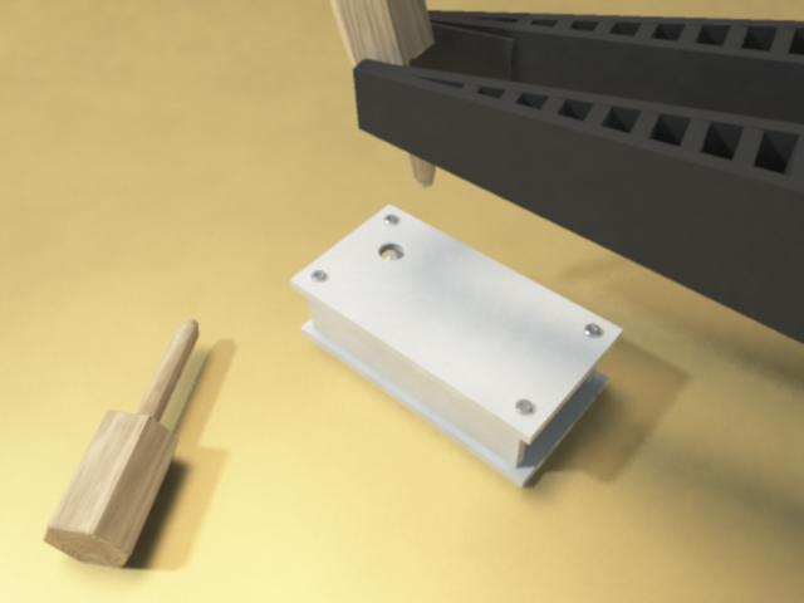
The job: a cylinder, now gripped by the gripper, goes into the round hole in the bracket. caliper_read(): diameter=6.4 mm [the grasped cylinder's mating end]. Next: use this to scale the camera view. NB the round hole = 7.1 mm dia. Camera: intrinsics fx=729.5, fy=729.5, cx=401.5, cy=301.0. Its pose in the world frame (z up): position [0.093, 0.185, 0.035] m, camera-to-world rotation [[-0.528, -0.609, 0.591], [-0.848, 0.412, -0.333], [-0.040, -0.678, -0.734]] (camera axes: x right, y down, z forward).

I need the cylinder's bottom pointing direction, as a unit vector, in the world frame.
[-0.19, -0.13, -0.97]

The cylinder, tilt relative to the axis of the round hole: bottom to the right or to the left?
Right

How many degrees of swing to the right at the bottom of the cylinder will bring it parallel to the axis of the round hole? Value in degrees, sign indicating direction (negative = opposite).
-12

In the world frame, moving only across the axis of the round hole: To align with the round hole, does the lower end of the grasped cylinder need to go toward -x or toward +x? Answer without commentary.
+x

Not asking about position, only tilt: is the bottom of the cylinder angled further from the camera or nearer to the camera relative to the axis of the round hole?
Nearer

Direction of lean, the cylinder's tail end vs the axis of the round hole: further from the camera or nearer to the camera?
Further

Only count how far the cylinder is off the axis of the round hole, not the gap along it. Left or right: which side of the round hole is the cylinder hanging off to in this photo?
right

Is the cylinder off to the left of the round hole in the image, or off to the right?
It's off to the right.

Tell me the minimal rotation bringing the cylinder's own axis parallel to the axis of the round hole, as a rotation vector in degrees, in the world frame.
[7, -11, 0]

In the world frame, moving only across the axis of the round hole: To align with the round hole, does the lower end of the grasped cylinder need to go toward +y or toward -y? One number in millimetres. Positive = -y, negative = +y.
-10

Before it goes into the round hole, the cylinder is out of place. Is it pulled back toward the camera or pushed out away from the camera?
Pushed out

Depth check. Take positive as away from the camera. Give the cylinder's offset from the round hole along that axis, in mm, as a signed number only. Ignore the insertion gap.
+3

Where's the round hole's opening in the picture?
[392, 250]

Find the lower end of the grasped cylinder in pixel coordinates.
[427, 184]

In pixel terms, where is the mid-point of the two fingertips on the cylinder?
[386, 68]

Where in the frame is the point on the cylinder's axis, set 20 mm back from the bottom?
[408, 115]

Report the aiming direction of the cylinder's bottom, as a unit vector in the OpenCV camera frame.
[0.25, 0.72, 0.64]

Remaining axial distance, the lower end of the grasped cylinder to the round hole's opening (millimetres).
20 mm

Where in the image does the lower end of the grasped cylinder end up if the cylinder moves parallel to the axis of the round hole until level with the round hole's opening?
[428, 241]

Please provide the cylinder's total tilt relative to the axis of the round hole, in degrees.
13
